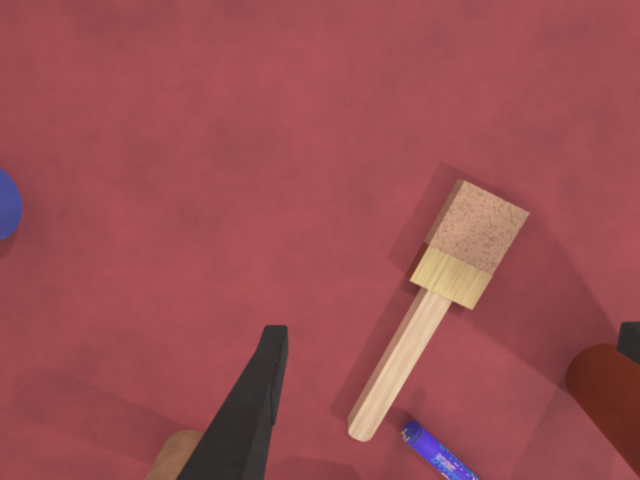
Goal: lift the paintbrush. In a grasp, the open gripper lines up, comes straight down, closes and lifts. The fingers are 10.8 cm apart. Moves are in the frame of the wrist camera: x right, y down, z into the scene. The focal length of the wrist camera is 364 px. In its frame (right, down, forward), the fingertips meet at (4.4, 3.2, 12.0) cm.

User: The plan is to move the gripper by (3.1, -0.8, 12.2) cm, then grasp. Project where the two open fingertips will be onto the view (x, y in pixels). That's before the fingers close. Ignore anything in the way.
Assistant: (351, 277) and (514, 275)

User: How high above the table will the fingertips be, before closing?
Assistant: 0.6 cm

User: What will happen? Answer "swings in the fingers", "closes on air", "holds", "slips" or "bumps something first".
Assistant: holds

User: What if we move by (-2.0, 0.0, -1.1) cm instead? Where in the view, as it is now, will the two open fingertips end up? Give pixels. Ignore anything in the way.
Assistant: (217, 349) and (578, 345)
